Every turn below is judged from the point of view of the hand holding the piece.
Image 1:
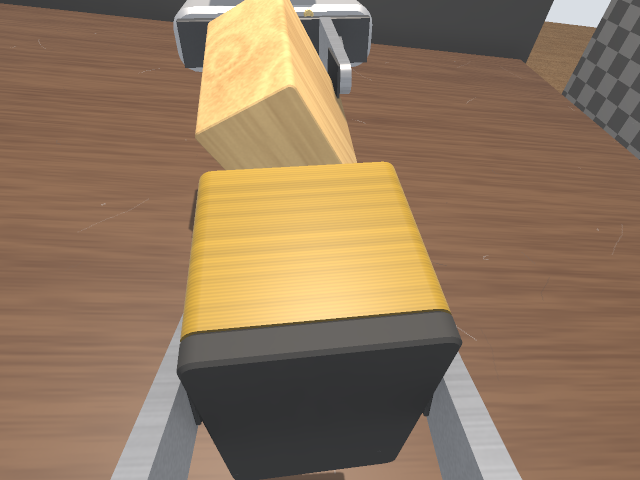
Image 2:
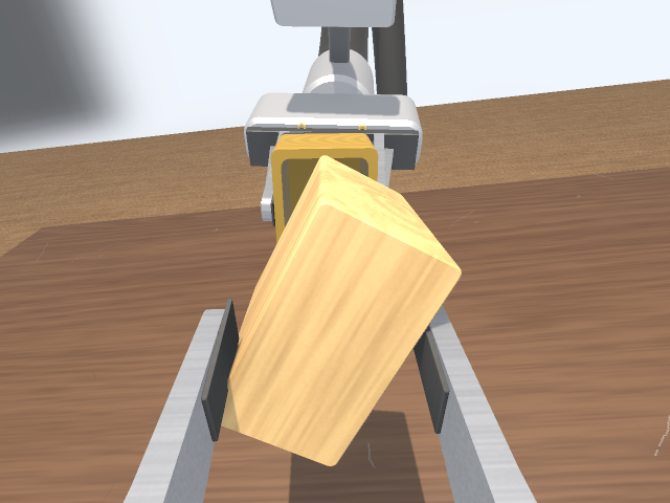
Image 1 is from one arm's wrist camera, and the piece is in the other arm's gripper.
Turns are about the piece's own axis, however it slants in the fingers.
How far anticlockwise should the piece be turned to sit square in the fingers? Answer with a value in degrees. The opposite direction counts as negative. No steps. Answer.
+28
